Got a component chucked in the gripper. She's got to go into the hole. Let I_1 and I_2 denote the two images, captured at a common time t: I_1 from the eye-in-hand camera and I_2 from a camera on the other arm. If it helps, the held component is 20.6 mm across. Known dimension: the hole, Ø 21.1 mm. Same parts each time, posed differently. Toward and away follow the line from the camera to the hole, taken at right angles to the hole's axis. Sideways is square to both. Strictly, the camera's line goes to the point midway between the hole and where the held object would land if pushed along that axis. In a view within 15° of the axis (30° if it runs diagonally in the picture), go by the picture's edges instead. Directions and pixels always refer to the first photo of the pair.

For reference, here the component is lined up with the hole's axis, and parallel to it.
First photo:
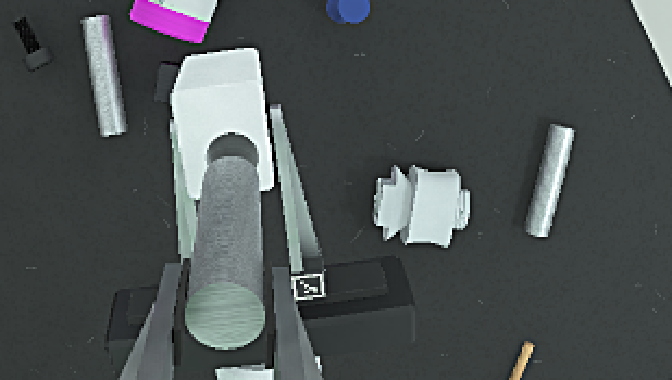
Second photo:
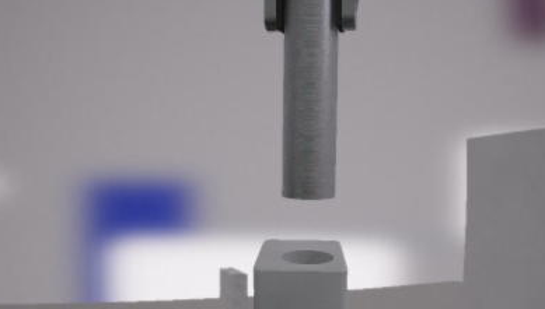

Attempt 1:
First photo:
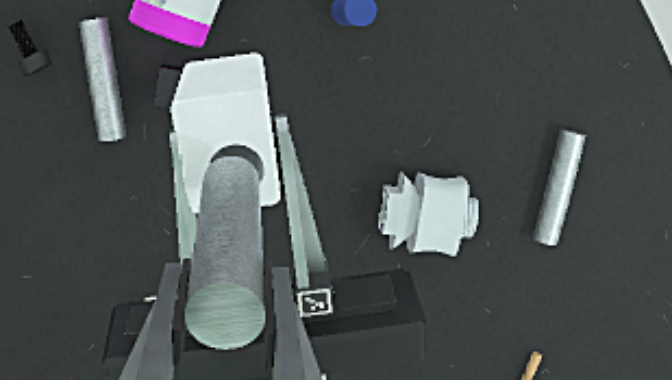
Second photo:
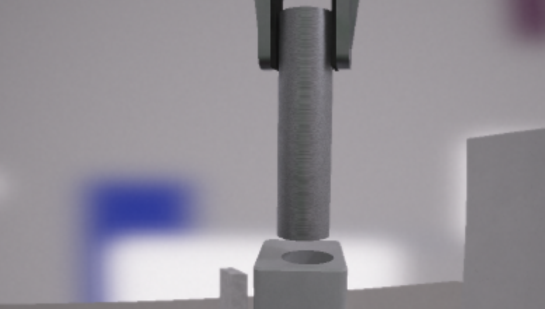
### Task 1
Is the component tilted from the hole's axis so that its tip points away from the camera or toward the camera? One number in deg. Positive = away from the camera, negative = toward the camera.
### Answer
0.0
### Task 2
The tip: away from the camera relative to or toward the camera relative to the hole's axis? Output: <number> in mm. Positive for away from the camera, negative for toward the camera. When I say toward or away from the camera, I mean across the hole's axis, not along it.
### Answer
0.8
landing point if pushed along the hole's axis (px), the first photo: (231, 172)

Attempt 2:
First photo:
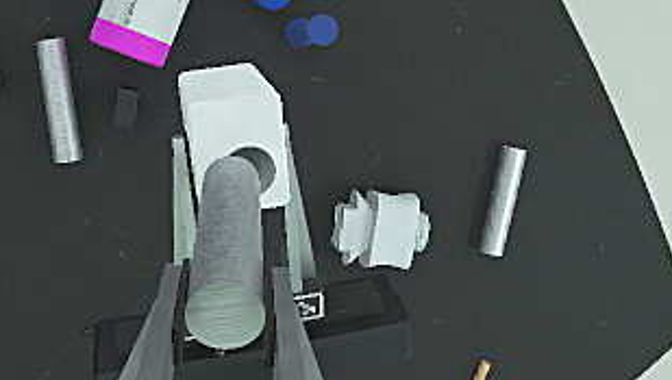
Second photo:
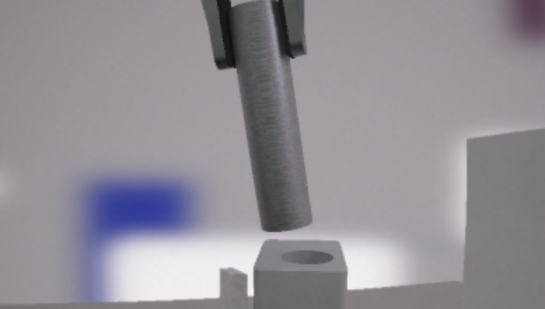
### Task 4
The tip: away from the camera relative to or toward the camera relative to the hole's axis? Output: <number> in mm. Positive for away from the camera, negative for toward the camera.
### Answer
-4.1
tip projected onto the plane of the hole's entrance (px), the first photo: (226, 170)

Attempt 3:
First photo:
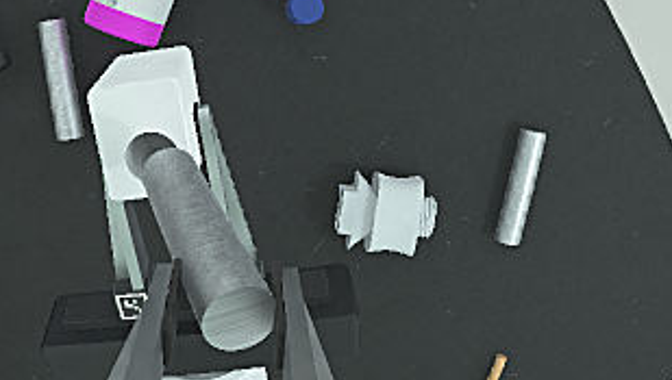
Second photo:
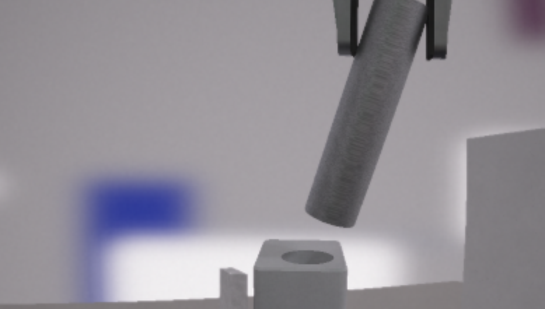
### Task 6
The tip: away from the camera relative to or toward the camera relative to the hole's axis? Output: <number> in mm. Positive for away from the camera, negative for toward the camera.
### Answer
-2.8
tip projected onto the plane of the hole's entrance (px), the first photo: (174, 157)
